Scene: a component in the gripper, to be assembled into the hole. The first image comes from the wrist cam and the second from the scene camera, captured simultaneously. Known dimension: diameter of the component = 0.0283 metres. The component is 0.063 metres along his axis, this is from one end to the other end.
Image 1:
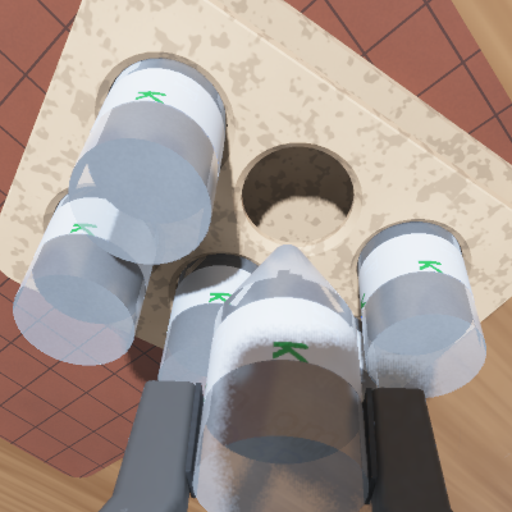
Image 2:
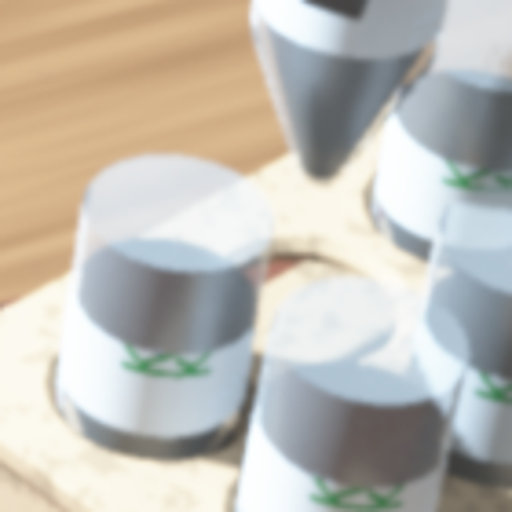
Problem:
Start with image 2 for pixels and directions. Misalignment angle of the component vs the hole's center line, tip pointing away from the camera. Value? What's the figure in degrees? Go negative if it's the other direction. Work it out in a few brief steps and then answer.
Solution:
If it were straight, the component would be seen about 55° from end-on
It's seen about 55° from end-on
Its back end leans 55 - 55 = 0°
So: 0
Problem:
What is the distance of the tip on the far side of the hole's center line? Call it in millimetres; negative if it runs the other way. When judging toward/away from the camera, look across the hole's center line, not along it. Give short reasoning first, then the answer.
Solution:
Image 2: tip at (319, 172), hole at (311, 297)
Image 1: tip at (287, 257), hole at (297, 203)
Let g be the gap along the axis, d the offset away from image 2's camera, and s the offset to the right in image 2
s ≈ -2.4 mm
In image 2 it looks 19.3 mm out along the axis: 0.79 g + 0.61 d = 19.3
In image 1 it looks -2.1 mm across the axis (right is positive): 1.0 d + 0.02 s = -2.1
Solving: g = 26.0 mm, d = -2.1 mm
So: -2.1
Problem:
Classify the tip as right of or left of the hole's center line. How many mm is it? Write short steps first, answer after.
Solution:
Tip at (319, 172), hole at (311, 297)
Gap along the axis ≈ 25.9 mm
Pushed straight in, it lands at (295, 302)
Its miss has a component of 14.8 px left
Scale that way ≈ 6.3 px/mm
Offset = 14.8 / 6.3 = 2.3 mm
So: 2.3 mm left
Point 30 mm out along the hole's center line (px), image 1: (296, 276)
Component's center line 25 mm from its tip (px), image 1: (285, 332)
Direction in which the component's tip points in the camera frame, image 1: [0.05, -0.73, 0.68]
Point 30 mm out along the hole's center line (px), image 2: (340, 146)
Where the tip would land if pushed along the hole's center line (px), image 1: (289, 195)
